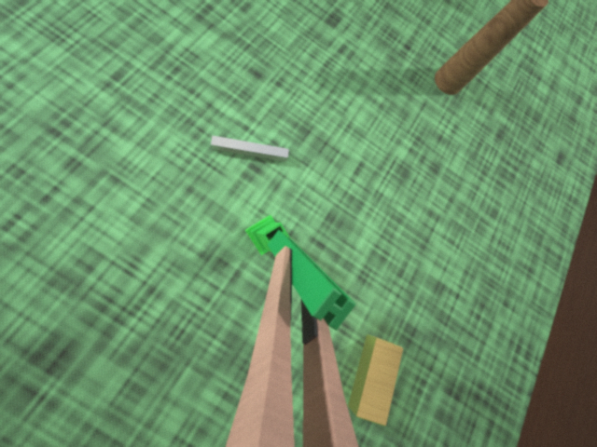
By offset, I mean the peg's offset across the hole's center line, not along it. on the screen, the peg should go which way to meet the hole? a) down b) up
b

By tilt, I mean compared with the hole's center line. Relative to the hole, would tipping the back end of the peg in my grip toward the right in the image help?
Yes

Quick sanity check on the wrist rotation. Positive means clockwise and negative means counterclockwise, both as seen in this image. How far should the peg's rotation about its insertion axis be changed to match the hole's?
23°

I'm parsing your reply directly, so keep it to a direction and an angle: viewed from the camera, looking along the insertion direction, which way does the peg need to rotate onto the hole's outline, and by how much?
clockwise 23°

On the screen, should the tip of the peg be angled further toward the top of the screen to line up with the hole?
No

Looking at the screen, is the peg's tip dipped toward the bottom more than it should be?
No

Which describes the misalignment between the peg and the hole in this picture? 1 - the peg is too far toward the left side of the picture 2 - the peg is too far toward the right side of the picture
1

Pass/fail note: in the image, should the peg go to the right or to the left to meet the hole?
To the right
